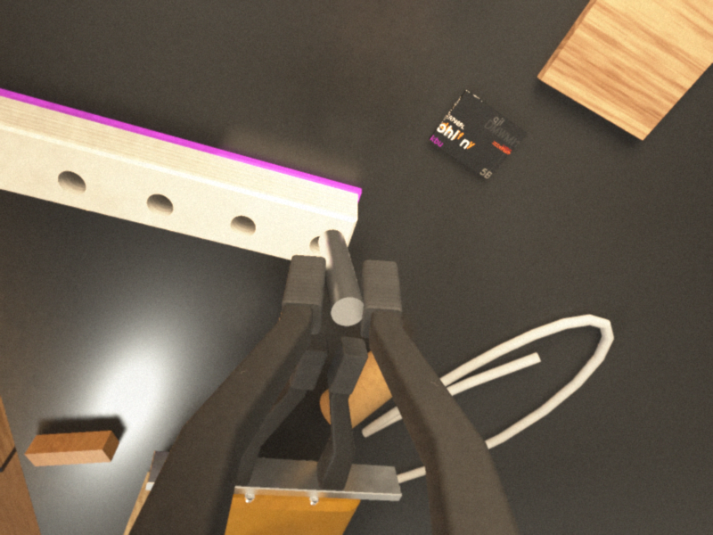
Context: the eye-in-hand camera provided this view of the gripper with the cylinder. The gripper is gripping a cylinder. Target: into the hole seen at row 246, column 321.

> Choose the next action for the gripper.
Swing the cylinder's back end 8° left and 8° to the far side, pivoting on its tip. Shift the cylinder 4 mm left and 13 mm to the far side. Then guide it straight in.
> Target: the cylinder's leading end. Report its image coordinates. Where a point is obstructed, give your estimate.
[331, 241]
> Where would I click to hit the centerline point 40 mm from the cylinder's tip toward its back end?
[345, 299]
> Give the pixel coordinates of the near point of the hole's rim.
[322, 236]
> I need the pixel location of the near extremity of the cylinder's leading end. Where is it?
[333, 229]
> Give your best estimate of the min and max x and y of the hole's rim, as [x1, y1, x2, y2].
[309, 236, 333, 256]
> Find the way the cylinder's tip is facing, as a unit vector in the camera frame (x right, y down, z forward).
[-0.15, -0.49, 0.86]
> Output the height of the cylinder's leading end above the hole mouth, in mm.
15 mm
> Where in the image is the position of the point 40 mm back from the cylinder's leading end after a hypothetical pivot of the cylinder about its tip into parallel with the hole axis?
[325, 313]
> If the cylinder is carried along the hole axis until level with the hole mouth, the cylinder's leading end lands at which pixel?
[333, 220]
